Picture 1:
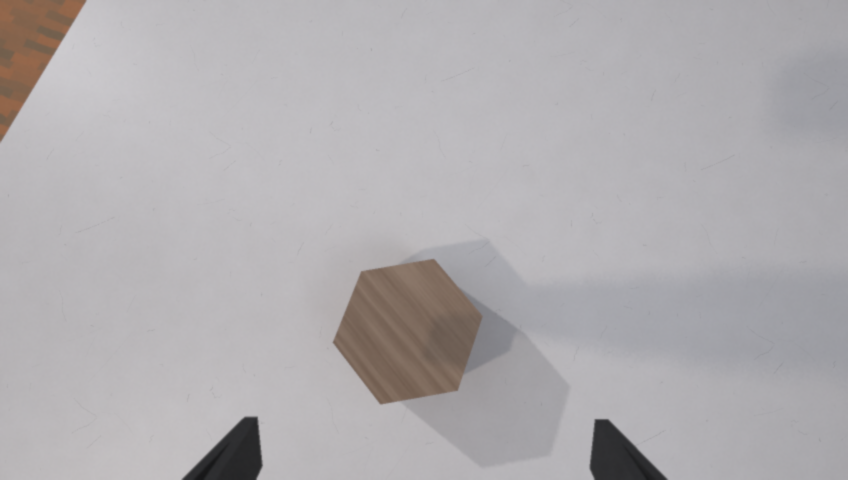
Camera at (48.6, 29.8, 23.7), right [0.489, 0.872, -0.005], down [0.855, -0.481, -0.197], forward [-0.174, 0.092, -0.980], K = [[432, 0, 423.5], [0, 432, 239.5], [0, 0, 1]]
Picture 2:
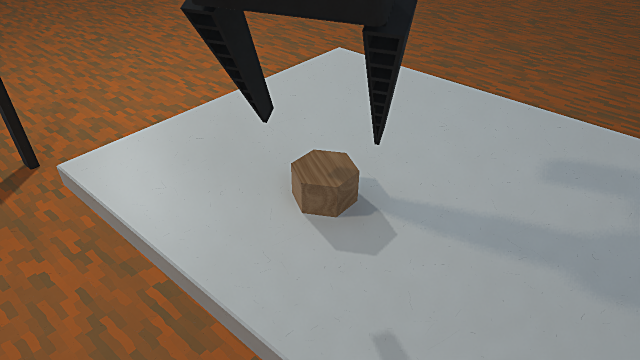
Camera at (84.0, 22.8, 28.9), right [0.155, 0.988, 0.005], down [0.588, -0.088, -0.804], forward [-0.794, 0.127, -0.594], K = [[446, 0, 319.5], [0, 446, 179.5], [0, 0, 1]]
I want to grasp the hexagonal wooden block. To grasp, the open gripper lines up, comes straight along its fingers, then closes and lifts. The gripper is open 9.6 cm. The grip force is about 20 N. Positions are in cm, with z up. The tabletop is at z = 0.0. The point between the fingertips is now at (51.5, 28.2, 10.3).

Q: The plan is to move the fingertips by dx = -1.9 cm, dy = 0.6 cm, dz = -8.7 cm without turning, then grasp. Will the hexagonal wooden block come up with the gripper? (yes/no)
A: yes

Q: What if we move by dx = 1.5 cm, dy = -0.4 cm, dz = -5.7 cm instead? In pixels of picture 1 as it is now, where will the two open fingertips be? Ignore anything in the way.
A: (319, 444) and (552, 446)

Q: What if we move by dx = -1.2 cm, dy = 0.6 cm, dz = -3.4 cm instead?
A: (295, 380) and (552, 382)

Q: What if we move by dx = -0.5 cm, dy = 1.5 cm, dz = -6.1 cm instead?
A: (339, 377) and (561, 378)

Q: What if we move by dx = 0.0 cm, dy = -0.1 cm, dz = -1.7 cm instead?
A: (276, 429) and (569, 431)

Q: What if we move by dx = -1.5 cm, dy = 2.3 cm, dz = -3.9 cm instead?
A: (334, 349) and (582, 350)

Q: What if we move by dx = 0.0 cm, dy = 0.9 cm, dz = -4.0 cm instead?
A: (321, 402) and (573, 403)
